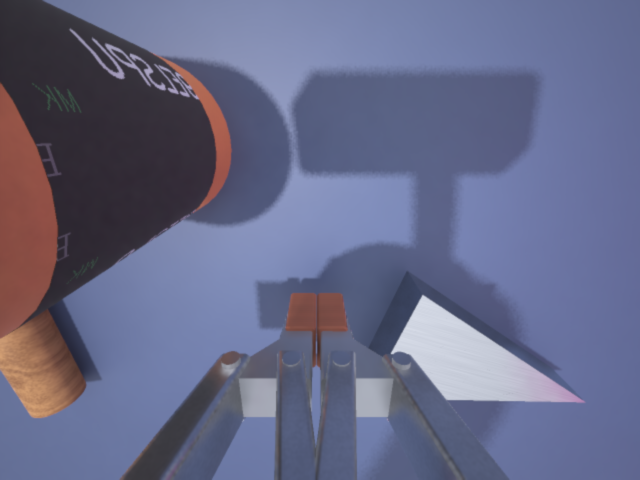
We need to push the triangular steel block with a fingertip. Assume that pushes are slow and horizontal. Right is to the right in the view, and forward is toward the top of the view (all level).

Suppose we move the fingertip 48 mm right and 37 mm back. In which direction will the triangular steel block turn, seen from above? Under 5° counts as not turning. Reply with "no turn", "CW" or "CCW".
CCW
